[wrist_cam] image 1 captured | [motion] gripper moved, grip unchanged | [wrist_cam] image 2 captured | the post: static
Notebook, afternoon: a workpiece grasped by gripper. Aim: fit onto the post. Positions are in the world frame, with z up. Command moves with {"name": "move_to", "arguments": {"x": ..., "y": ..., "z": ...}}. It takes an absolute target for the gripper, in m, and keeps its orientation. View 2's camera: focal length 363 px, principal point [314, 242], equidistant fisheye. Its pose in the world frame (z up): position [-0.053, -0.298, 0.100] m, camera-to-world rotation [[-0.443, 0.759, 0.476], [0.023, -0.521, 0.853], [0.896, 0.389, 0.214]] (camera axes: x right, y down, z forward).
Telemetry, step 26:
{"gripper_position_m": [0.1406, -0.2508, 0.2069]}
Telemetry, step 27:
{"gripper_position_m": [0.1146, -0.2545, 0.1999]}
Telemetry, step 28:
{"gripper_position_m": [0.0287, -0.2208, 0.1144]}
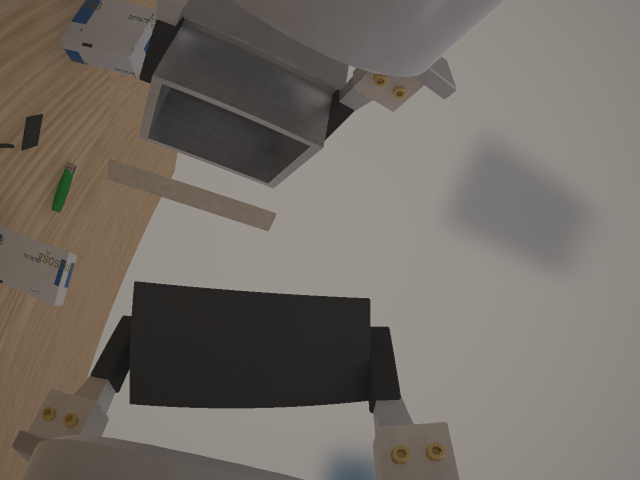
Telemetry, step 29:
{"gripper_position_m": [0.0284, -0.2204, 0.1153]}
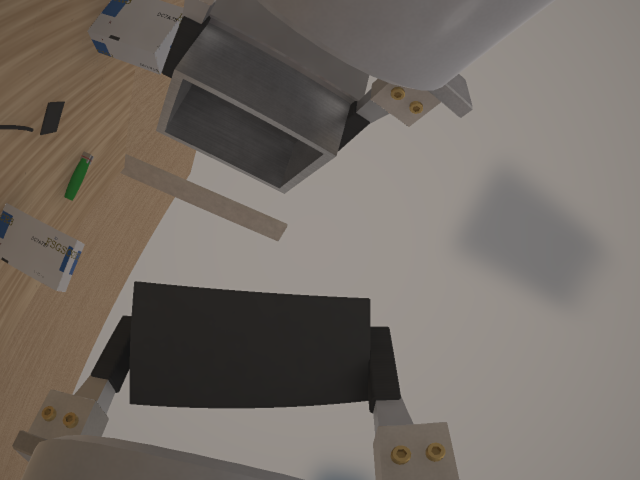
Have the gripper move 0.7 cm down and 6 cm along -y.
{"name": "move_to", "arguments": {"x": 0.0284, "y": -0.2804, "z": 0.1083}}

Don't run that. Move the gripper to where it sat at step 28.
{"name": "move_to", "arguments": {"x": 0.0287, "y": -0.2208, "z": 0.1144}}
